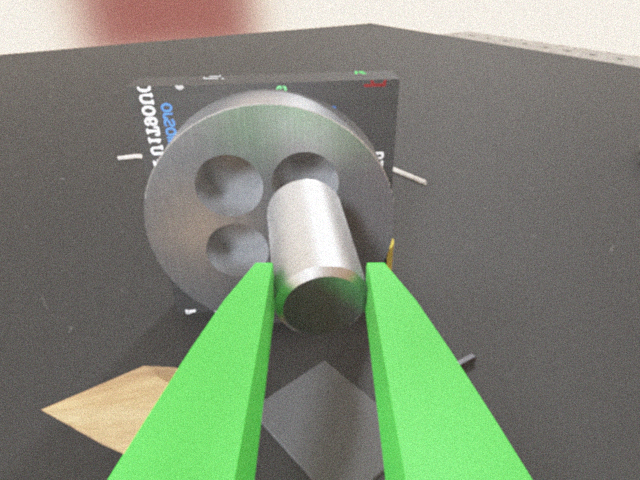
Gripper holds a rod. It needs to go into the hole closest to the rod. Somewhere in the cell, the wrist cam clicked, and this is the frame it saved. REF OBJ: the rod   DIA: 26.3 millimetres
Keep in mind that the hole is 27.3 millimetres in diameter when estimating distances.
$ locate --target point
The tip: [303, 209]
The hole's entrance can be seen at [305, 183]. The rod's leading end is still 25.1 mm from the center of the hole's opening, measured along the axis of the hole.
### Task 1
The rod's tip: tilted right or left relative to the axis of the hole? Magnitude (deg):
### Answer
left, 5°
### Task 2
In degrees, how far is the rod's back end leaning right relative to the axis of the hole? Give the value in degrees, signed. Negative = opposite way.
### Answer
5
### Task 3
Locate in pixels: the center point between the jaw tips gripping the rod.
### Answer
[320, 281]
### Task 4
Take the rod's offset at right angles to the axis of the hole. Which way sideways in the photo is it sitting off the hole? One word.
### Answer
left
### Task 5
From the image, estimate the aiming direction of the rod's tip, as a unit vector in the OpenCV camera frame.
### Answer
[-0.14, -0.60, 0.79]
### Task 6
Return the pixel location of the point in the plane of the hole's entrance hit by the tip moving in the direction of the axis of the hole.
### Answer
[302, 180]
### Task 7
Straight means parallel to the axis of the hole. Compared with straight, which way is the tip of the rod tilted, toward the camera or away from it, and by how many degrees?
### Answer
Toward the camera, 6°
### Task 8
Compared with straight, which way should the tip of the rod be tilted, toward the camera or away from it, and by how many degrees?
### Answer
Away from the camera, 6°
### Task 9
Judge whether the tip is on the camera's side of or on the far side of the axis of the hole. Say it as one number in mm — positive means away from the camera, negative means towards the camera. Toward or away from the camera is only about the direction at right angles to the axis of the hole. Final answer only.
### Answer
-1
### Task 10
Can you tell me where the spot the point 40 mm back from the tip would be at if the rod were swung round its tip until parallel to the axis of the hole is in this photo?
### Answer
[307, 273]
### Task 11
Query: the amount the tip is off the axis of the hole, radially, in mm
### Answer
2 mm
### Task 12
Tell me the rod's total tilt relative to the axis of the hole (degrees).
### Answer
8°
